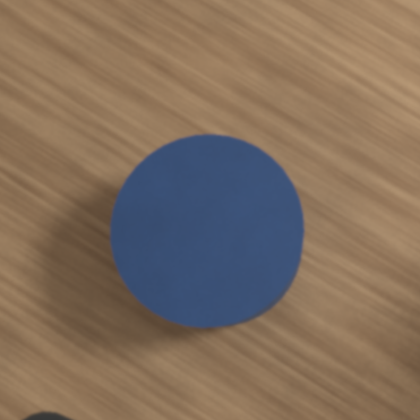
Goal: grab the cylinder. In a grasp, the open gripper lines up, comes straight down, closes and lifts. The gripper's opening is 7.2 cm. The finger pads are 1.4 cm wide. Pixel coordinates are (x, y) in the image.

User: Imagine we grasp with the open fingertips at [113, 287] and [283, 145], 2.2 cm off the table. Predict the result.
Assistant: It's held firmly, and lifts cleanly.
